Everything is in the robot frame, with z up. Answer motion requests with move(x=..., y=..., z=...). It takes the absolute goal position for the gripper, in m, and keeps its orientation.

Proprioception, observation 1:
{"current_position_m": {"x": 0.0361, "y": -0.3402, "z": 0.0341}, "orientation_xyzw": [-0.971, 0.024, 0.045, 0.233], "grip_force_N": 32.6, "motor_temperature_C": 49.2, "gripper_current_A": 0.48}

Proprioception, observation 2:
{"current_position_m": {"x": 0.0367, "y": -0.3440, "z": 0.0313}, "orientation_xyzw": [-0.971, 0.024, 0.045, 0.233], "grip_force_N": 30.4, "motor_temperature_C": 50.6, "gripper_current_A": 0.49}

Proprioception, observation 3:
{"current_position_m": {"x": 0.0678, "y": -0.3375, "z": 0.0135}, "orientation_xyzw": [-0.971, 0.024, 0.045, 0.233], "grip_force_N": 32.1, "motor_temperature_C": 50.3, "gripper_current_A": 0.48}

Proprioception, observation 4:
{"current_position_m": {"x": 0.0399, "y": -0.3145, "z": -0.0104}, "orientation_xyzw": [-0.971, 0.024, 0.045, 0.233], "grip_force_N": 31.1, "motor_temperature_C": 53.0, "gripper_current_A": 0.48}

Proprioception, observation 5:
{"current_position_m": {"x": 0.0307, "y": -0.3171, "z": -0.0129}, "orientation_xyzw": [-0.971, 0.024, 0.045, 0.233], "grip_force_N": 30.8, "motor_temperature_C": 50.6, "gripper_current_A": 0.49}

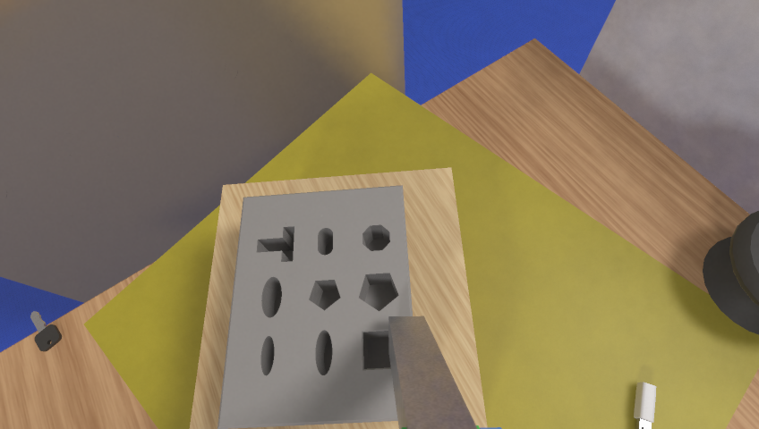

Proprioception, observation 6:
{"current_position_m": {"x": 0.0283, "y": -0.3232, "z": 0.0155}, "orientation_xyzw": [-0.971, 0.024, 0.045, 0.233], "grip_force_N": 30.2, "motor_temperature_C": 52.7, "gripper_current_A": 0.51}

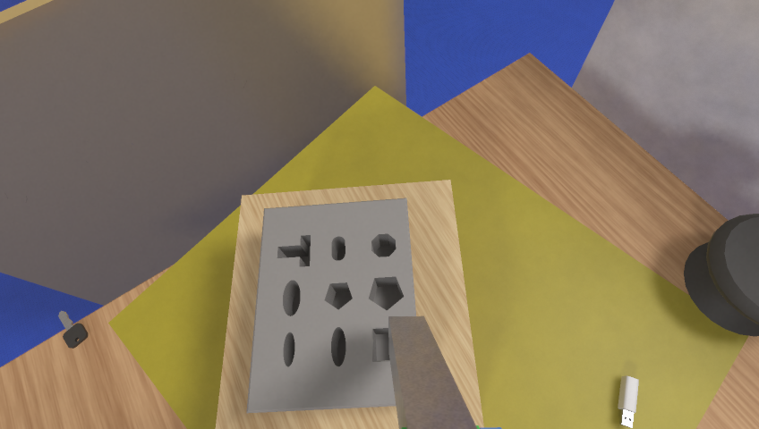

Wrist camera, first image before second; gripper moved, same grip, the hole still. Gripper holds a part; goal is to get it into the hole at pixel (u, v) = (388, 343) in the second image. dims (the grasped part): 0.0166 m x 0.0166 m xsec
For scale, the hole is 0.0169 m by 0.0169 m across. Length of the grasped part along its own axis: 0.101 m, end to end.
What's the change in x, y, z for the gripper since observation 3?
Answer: {"x": -0.0395, "y": 0.0143, "z": 0.0020}

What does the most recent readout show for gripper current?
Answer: 0.51 A
